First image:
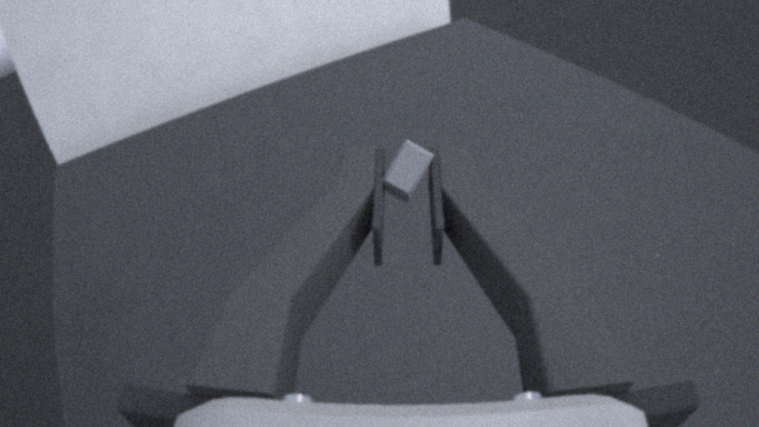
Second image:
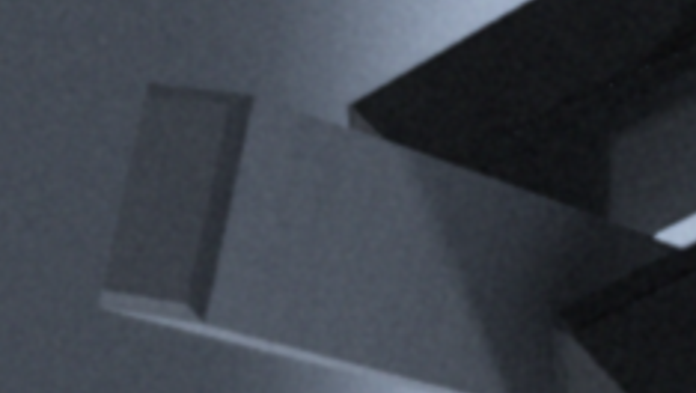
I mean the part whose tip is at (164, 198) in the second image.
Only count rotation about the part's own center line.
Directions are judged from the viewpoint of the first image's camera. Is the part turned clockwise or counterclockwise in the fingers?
Clockwise
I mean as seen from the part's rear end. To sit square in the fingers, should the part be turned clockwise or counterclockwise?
Counterclockwise
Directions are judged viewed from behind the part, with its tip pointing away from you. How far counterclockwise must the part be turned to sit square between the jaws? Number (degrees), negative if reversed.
30.1
